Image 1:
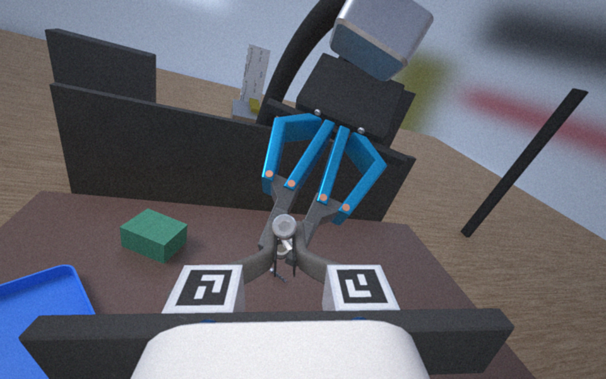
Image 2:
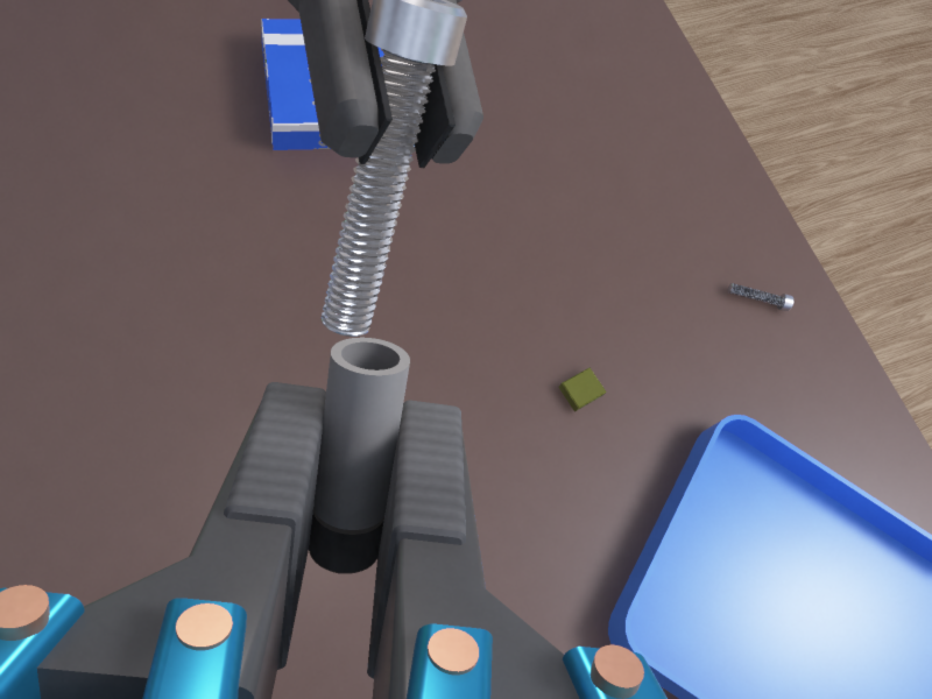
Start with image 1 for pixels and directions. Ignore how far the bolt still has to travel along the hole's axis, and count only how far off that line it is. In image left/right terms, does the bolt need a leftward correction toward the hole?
Yes
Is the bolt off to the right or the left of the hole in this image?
The right
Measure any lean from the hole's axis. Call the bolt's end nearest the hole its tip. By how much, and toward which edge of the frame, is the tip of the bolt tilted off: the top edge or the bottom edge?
3° toward the bottom edge
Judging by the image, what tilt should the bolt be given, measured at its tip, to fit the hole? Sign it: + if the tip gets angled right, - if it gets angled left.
-5°
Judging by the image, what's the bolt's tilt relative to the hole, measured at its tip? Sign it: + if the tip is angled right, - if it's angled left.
5°
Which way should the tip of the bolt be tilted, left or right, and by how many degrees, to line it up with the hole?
Left, 5 degrees
